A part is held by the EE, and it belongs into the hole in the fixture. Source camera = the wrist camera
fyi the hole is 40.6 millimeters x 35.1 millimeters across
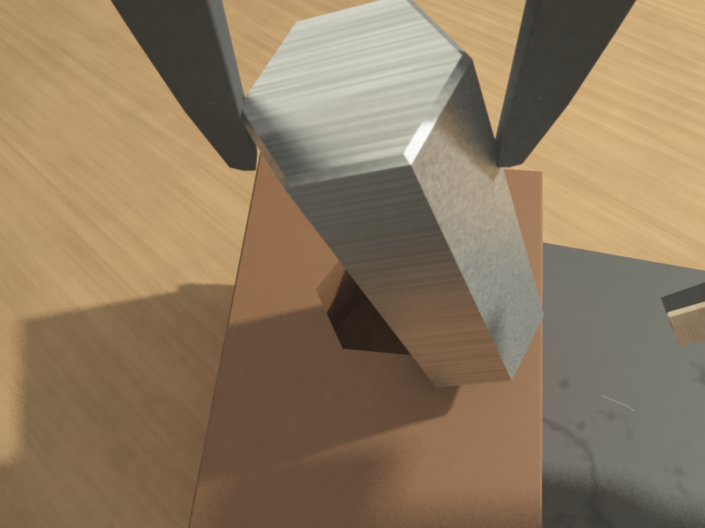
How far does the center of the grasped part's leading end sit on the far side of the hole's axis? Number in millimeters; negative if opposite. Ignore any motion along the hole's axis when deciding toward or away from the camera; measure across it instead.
-8.0

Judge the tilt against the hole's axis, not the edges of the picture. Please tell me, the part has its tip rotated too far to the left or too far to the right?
Too far to the right.

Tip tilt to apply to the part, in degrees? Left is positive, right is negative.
+17°

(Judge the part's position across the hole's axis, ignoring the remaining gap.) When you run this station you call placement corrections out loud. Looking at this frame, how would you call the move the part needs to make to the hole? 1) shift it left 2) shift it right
1

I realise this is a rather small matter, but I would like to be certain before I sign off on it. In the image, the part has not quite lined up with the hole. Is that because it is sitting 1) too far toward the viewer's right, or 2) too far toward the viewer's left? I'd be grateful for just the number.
1

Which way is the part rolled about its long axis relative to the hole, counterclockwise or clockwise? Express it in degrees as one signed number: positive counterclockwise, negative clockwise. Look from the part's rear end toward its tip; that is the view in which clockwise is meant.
+6

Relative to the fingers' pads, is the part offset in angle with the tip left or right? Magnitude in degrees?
17° right

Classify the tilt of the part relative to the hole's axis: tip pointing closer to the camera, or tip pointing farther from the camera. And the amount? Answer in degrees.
0°

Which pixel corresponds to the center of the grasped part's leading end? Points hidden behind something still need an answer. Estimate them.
x=470, y=325

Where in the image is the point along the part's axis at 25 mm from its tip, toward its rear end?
x=451, y=287

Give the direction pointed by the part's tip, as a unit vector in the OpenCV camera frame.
[0.33, 0.45, 0.83]

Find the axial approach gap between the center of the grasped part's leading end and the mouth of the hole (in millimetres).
7.8

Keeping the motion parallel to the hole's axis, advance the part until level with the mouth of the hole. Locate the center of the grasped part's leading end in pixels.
x=467, y=334

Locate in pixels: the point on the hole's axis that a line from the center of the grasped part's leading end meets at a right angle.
x=383, y=285

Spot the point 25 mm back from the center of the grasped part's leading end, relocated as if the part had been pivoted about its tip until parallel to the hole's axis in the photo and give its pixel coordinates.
x=481, y=291
